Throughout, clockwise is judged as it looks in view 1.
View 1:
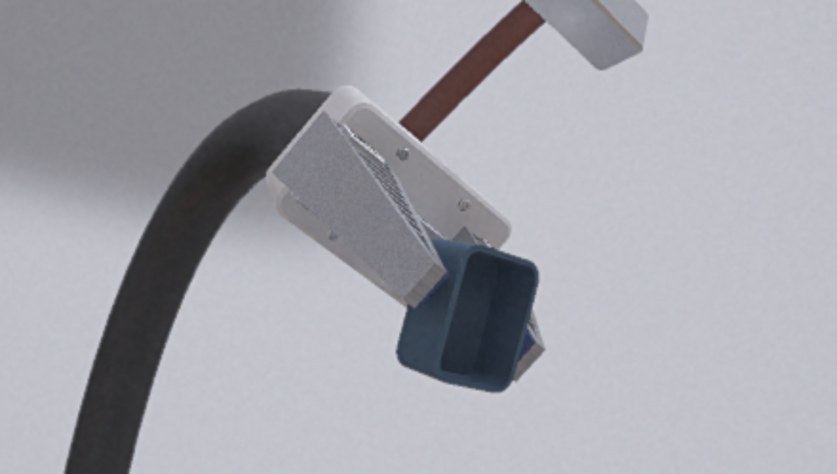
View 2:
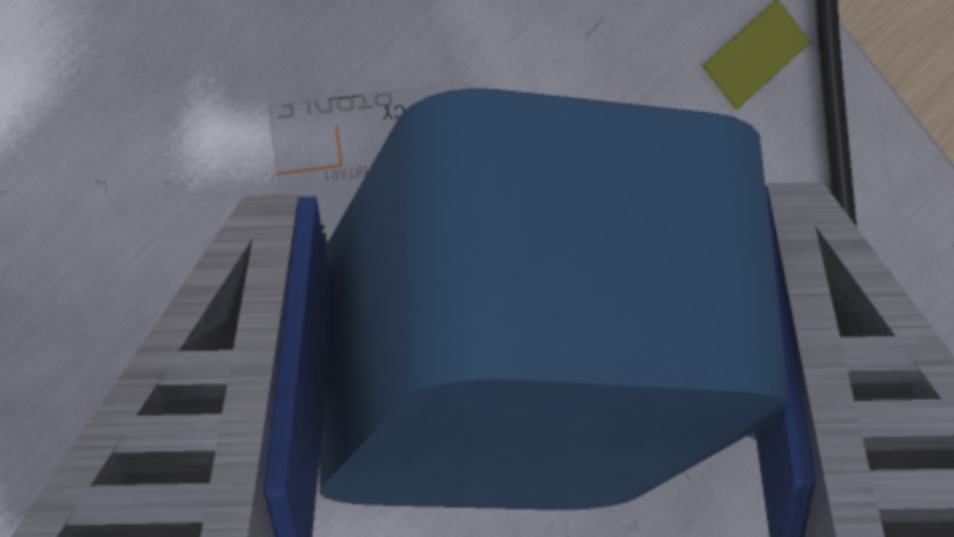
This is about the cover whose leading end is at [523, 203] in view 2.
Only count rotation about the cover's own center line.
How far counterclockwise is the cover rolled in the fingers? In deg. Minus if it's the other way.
19
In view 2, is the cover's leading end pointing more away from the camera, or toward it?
away
